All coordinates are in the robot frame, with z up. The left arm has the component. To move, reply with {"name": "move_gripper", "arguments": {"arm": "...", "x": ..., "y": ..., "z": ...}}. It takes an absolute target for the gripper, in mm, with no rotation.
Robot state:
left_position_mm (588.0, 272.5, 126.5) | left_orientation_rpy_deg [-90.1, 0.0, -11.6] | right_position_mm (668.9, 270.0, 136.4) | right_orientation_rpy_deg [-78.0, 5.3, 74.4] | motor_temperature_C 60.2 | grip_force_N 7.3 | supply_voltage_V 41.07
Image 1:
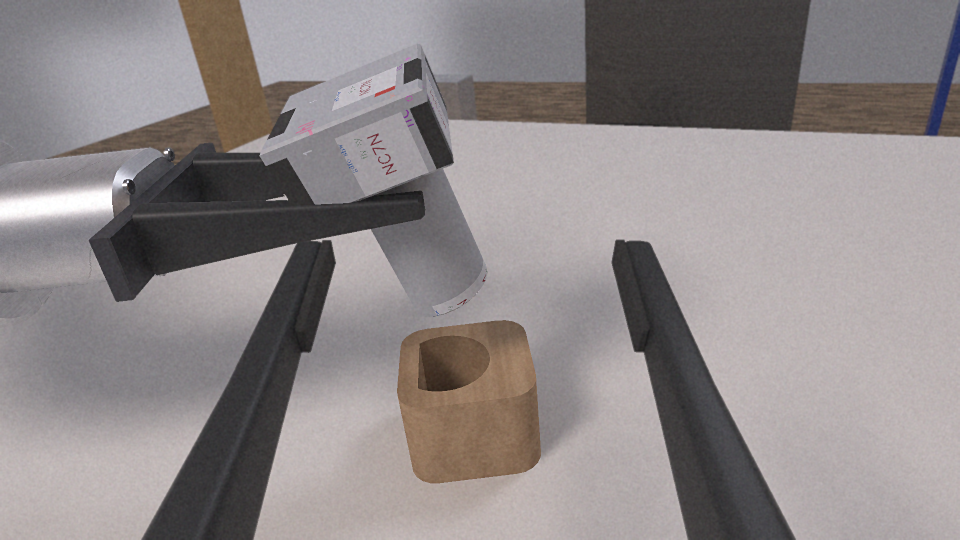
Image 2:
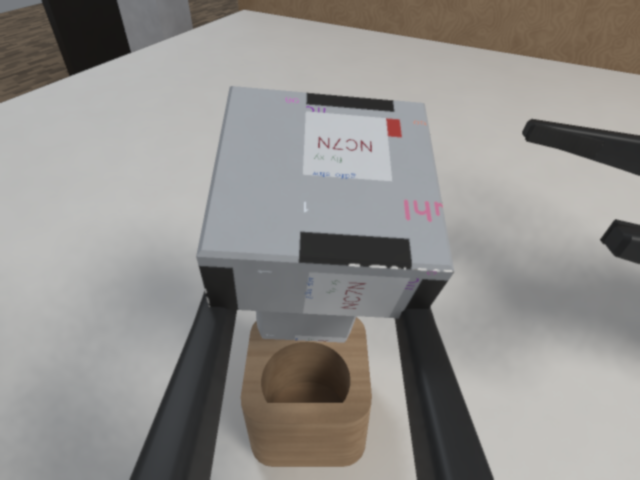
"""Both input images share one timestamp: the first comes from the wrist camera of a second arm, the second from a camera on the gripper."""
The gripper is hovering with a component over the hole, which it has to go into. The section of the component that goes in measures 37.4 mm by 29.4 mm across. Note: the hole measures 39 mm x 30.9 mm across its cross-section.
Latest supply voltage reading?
41.07 V

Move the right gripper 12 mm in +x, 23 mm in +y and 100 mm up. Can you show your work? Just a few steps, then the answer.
Now at (668.9, 270.0, 136.4)
Move by (12.0, 23.0, 100.0)
x: 668.9 + 12.0 = 680.9
y: 270.0 + 23.0 = 293.0
z: 136.4 + 100.0 = 236.4
Final answer: {"name": "move_gripper", "arguments": {"arm": "right", "x": 680.9, "y": 293.0, "z": 236.4}}

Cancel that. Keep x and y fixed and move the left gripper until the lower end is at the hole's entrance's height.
{"name": "move_gripper", "arguments": {"arm": "left", "x": 588.0, "y": 272.5, "z": 89.2}}
